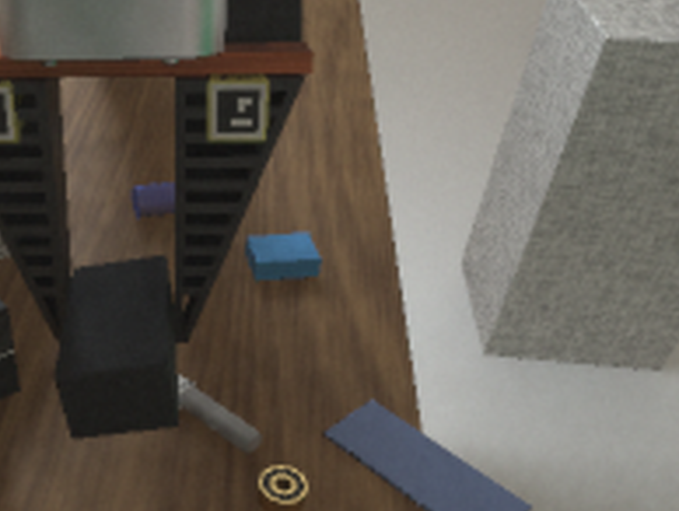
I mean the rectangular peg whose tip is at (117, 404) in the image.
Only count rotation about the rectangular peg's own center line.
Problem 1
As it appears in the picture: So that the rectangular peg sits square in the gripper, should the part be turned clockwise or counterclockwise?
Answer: Clockwise
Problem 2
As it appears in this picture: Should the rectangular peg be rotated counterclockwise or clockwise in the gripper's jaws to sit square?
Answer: Clockwise
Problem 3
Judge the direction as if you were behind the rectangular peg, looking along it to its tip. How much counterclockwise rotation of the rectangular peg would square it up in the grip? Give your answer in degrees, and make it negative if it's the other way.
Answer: 8
